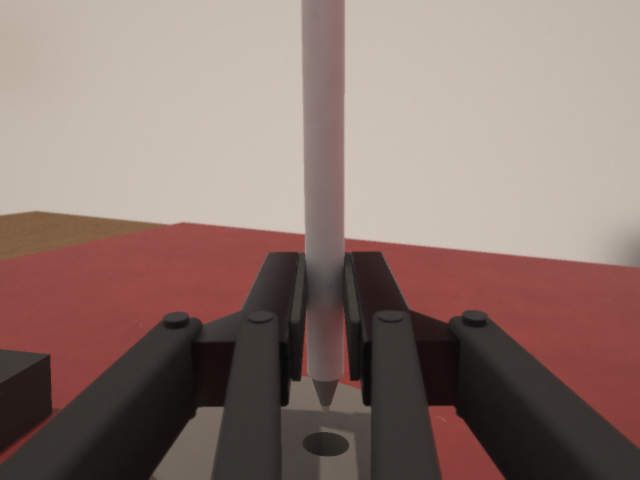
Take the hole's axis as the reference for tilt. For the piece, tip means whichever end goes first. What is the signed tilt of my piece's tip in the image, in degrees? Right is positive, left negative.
3°
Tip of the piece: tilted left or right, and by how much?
Right by 3°
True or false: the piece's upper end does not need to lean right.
false
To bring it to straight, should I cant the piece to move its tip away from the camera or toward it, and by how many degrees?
Tip toward the camera, 7°
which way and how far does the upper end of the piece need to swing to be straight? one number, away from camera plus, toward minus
+7°
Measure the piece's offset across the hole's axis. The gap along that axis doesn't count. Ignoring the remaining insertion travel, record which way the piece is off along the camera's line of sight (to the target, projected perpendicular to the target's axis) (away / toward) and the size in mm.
Away, 13.5 mm
